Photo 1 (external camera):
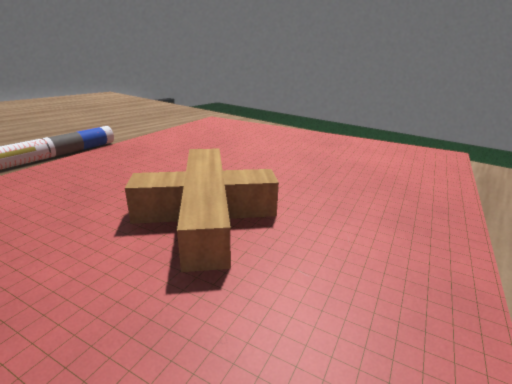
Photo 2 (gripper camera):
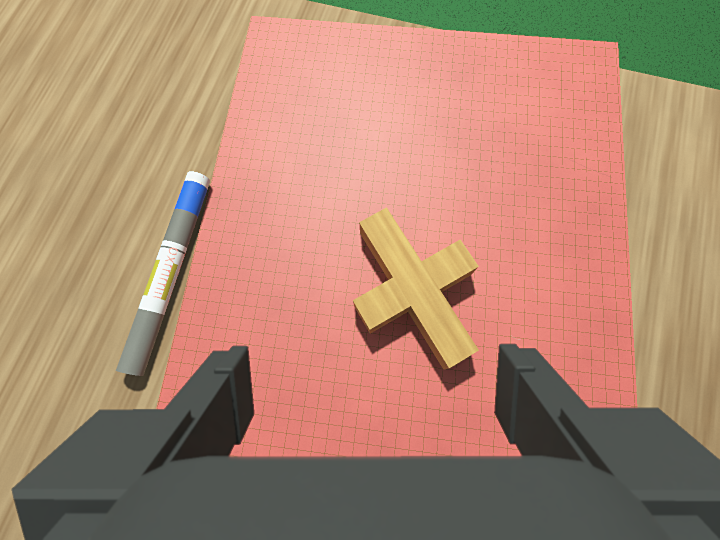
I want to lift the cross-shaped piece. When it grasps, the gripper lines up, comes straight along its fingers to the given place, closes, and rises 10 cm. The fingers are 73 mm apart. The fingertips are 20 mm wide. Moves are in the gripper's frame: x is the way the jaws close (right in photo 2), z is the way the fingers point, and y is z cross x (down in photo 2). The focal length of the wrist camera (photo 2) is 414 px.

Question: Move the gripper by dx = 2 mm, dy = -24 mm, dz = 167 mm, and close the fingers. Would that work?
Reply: Yes.

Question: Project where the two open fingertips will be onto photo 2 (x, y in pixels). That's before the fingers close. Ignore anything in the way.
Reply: (320, 223) and (428, 222)
